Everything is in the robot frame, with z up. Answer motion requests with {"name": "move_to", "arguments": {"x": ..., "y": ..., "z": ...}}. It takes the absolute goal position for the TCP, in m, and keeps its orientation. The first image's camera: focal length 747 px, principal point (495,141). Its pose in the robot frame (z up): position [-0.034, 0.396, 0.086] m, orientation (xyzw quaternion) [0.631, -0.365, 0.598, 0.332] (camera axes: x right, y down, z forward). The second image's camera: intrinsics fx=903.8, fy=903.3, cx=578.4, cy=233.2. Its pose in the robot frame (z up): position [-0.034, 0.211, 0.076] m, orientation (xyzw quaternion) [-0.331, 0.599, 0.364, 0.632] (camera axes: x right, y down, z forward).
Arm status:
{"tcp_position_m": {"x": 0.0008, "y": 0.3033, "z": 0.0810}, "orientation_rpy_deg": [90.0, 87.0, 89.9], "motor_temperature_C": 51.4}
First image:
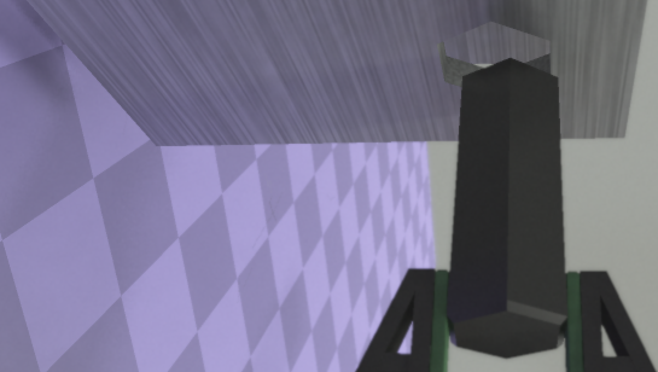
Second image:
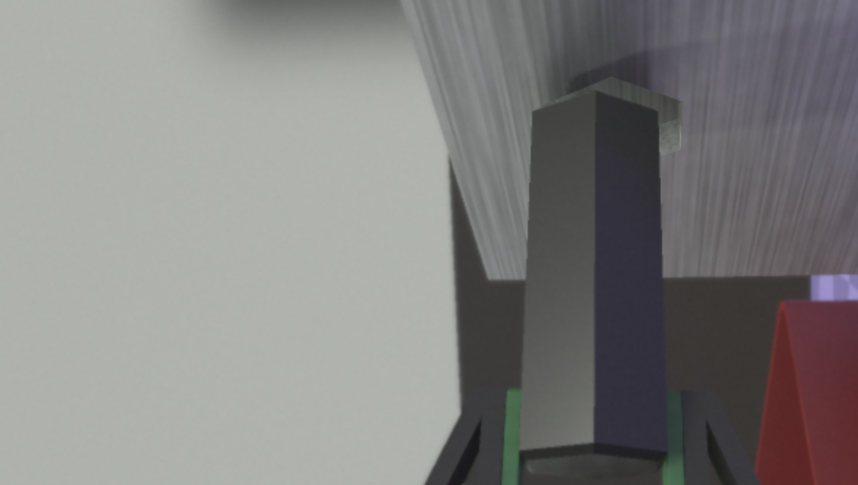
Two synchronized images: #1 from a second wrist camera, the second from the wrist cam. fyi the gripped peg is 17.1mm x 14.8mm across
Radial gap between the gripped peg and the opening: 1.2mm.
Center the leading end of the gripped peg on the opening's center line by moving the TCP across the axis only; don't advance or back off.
{"name": "move_to", "arguments": {"x": 0.0008, "y": 0.3075, "z": 0.0789}}
